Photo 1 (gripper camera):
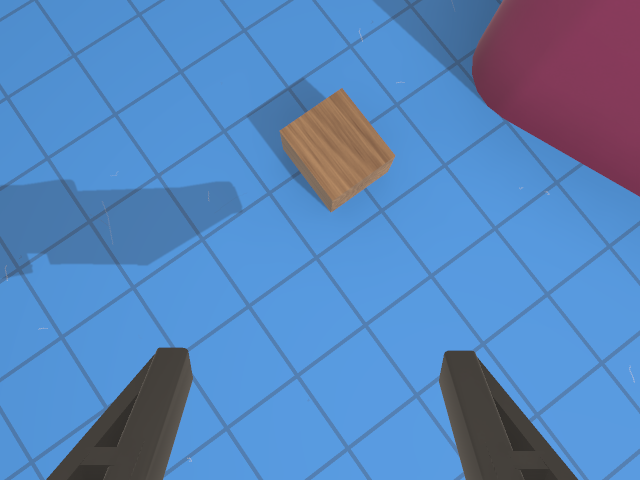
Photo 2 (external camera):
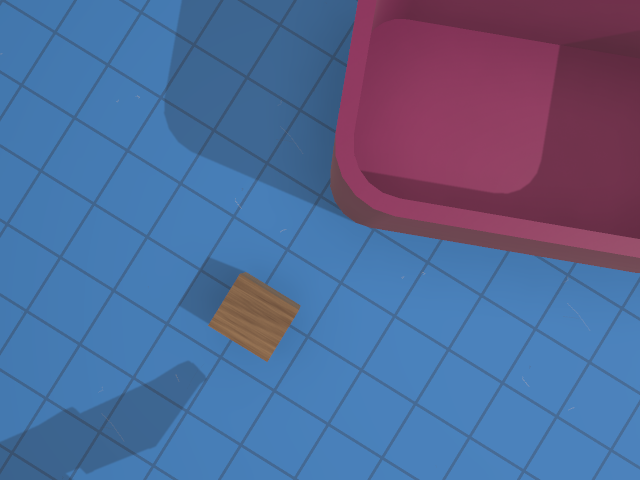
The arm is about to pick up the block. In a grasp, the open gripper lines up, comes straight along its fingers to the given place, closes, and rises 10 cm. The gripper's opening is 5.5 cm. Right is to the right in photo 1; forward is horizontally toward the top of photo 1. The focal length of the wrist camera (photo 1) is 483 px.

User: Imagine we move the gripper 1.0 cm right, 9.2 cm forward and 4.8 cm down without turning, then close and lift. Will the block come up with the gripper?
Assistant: No.

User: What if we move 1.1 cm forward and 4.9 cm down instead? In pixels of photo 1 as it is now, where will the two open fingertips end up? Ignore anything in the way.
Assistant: (231, 315) and (401, 317)

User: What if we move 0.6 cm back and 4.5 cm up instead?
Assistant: (97, 446) and (533, 450)

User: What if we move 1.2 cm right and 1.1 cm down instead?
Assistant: (251, 359) and (477, 361)

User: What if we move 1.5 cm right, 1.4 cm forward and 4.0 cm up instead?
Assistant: (226, 291) and (611, 295)

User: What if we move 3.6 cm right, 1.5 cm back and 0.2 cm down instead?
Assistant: (356, 434) and (605, 436)

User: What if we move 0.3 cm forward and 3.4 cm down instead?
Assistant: (221, 340) and (410, 342)

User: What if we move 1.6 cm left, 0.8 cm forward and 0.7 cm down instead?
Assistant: (131, 324) and (364, 326)
